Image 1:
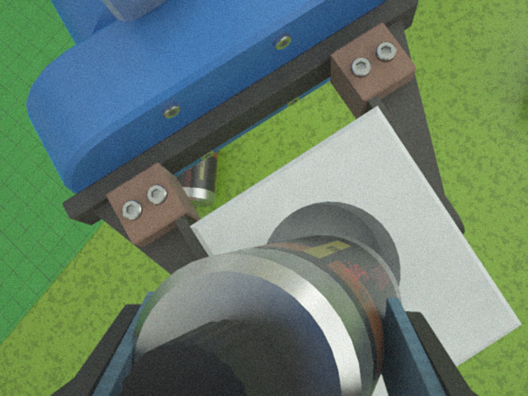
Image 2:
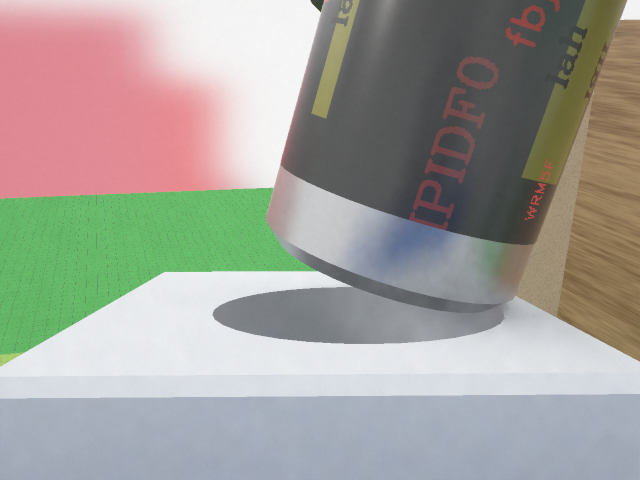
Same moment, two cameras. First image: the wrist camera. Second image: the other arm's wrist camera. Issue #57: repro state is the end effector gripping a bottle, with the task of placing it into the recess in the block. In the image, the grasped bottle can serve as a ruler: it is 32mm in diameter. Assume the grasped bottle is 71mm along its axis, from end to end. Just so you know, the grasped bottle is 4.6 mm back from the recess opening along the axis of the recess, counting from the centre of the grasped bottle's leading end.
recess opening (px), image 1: [330, 271]
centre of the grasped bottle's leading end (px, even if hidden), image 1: [331, 302]
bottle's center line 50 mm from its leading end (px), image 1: [256, 363]
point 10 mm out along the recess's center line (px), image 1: [335, 275]
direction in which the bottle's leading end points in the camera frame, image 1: [0.33, 0.02, 0.94]
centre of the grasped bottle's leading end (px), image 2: [384, 264]
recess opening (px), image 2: [356, 309]
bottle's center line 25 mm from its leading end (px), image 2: [448, 67]
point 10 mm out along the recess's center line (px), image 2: [356, 224]
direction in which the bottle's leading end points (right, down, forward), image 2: [-0.27, 0.93, 0.23]
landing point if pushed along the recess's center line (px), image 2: [384, 300]
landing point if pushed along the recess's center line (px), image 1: [329, 299]
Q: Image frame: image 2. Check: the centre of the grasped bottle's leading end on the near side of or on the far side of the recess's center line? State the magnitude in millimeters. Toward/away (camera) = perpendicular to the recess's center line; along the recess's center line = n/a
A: far side, 5.9 mm
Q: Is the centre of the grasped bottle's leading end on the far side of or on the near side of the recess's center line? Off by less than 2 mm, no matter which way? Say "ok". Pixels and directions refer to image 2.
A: far side
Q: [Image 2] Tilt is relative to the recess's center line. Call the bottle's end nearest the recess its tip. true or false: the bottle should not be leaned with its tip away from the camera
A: true
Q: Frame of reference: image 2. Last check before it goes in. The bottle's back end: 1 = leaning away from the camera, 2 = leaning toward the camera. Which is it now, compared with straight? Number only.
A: 2
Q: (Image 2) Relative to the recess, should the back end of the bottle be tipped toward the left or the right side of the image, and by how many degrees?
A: Toward the left side, 16.8 degrees
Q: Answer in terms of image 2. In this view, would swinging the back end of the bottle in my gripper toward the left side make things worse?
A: No
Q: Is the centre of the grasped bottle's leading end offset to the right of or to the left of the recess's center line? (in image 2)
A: right
